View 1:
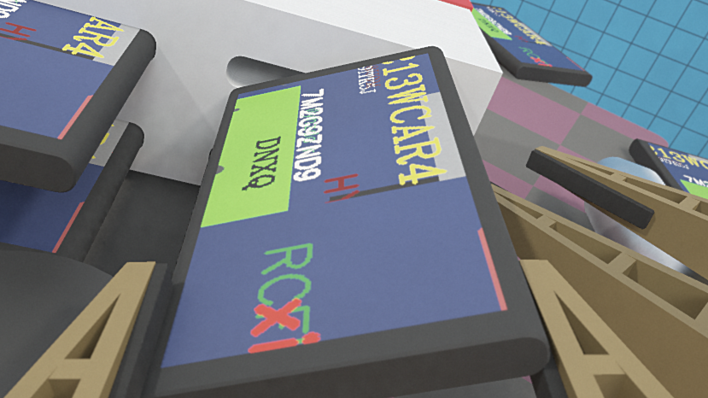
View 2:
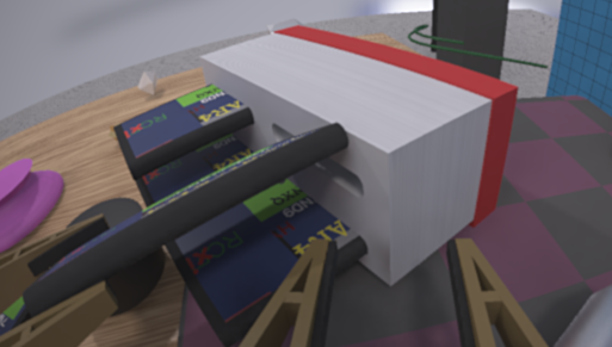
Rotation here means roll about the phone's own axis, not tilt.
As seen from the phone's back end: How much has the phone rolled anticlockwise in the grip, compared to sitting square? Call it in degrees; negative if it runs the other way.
13
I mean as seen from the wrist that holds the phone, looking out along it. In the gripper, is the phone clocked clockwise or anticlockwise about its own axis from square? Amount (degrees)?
anticlockwise, 13°
